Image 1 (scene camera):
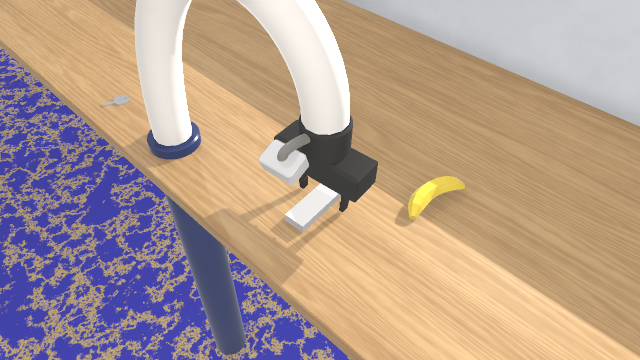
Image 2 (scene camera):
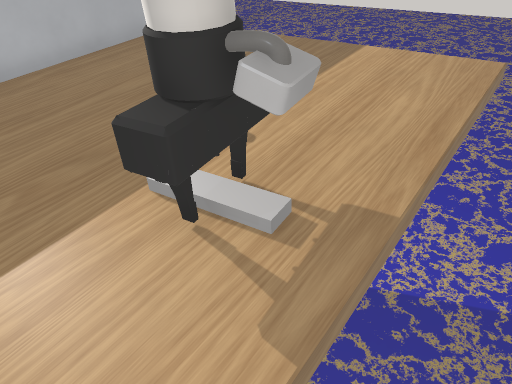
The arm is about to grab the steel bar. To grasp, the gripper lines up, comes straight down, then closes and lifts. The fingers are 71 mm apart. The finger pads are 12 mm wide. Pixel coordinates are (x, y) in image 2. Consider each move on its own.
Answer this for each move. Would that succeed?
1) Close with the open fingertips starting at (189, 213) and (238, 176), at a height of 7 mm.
Yes
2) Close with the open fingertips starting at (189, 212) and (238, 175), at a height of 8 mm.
Yes
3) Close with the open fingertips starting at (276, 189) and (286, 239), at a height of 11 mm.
No
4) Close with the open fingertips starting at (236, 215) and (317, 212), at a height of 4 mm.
No
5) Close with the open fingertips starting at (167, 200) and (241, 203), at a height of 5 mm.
No
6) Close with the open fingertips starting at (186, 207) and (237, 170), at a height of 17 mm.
No
